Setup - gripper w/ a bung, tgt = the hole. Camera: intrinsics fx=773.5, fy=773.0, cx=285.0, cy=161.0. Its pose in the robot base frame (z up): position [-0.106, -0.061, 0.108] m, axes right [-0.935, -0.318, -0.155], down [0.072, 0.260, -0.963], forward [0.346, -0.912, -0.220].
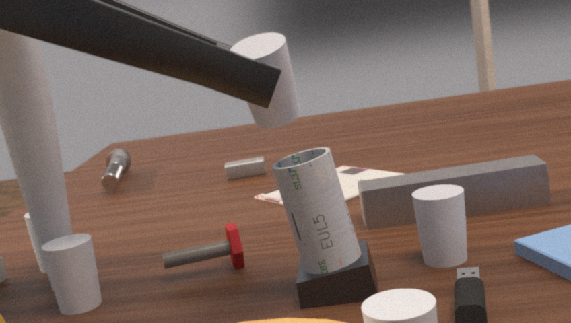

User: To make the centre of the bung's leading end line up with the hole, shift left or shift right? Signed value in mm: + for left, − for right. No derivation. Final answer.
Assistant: -3.7
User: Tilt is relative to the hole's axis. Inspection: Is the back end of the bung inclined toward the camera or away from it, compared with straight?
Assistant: The back end is inclined 20° toward the camera.
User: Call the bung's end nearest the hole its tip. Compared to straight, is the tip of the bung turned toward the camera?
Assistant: No
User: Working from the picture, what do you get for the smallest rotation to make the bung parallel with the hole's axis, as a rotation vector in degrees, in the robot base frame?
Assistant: [18, 8, -3]
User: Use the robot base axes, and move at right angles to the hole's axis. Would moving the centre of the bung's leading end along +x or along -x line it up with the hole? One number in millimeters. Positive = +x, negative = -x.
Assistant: -3.2
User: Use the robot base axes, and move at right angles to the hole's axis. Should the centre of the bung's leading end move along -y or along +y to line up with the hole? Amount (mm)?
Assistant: -y, 1.8 mm
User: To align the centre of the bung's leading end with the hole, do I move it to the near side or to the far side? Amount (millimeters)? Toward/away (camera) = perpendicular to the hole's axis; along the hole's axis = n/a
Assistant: Far side, 0.4 mm
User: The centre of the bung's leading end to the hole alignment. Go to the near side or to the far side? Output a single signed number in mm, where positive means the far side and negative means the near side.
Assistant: +0.4
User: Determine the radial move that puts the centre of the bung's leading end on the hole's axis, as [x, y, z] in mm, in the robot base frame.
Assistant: [-3.2, -1.8, 0.5]
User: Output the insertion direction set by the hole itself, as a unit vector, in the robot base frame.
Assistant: [-0.14, -0.04, -0.99]
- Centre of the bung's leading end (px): [277, 115]
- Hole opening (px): [300, 158]
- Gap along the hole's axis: 18.5 mm
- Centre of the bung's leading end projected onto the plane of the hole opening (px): [291, 161]
